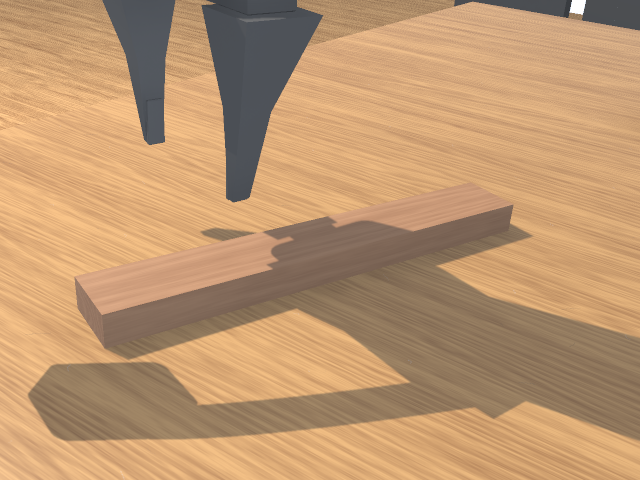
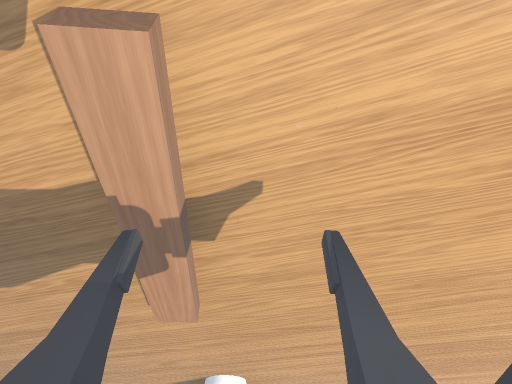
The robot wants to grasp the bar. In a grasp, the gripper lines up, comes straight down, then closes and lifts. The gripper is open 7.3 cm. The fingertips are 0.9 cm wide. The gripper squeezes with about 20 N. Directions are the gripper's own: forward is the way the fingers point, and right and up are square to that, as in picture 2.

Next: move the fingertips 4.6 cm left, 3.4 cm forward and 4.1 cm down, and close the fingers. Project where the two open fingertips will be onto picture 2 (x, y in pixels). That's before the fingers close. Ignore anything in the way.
(93, 228) and (222, 228)

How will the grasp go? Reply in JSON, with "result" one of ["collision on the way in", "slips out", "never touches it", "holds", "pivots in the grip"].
{"result": "holds"}

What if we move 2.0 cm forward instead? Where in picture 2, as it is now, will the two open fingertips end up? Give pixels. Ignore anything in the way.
(152, 197) and (316, 198)

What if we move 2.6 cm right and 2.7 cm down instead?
(211, 269) and (369, 270)

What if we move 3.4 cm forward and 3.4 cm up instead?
(140, 115) and (323, 115)
